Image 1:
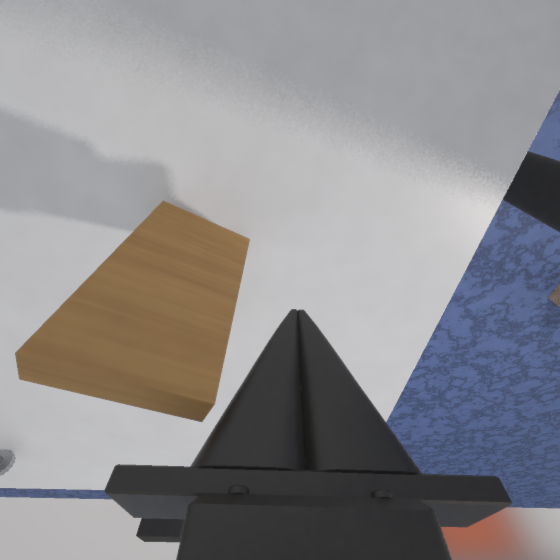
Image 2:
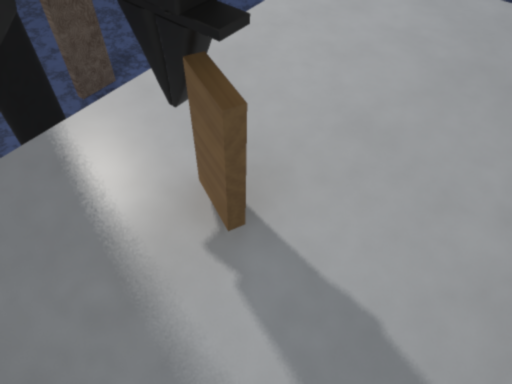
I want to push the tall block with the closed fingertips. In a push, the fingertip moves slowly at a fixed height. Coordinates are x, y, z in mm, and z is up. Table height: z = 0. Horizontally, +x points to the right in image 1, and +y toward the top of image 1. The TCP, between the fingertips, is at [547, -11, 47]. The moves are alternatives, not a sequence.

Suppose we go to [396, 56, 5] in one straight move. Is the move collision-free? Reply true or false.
false

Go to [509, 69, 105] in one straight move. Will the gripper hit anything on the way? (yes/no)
yes

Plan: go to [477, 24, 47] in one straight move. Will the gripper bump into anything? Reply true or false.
true
